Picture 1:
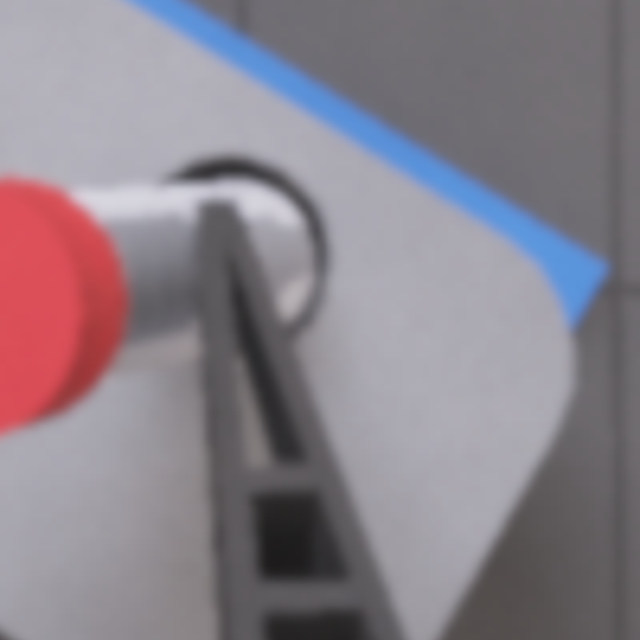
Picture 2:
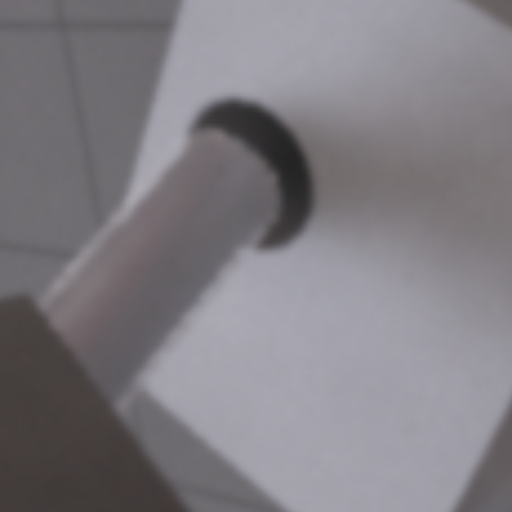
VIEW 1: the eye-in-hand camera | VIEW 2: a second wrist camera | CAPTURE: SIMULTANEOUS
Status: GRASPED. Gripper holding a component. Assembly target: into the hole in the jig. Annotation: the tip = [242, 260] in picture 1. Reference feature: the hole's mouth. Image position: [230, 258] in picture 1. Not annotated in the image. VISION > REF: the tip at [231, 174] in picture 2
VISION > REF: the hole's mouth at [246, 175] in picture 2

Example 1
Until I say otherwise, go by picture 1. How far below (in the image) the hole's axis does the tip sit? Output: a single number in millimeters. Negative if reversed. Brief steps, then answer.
Tip at [242, 260], hole at [230, 258]
Gap along the axis ≈ 2.2 mm
Pushed straight in, it lands at [240, 259]
Its miss has a component of 0.4 px toward the bottom of the picture
Scale that way ≈ 12.13 px/mm
Offset = 0.4 / 12.13 = 0.0 mm
So: 0.0

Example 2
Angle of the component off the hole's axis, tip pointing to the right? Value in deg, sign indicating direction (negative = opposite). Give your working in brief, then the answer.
Tip at [242, 260]
50 mm back along its center line: [8, 301]
If it were straight, that would be at [297, 292]
The difference has a component of 287.5 px to the left
At about 16.08 px/mm, that's 287.5 / 16.08 = 17.9 mm
Its tail end leans asin(17.9 / 50) = 21° that way, so its tip points to the right
So: 21

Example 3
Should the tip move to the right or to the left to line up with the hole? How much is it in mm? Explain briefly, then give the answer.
Tip at [242, 260], hole at [230, 258]
Gap along the axis ≈ 2.2 mm
Pushed straight in, it lands at [240, 259]
Its miss has a component of 10.6 px to the right
Scale that way ≈ 11.9 px/mm
Offset = 10.6 / 11.9 = 0.9 mm
So: Left, 0.9 mm

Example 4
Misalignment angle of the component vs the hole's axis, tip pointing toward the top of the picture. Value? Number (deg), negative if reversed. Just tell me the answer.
1
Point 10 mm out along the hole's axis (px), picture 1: [237, 263]
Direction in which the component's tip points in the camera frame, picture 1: [0.34, 0.13, 0.93]
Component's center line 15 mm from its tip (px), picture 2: [153, 269]
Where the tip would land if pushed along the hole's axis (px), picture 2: [245, 167]

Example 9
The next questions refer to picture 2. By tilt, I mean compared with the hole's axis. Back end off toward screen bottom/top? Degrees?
Toward screen bottom, 20°

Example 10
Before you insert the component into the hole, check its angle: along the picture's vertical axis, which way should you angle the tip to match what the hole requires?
Down
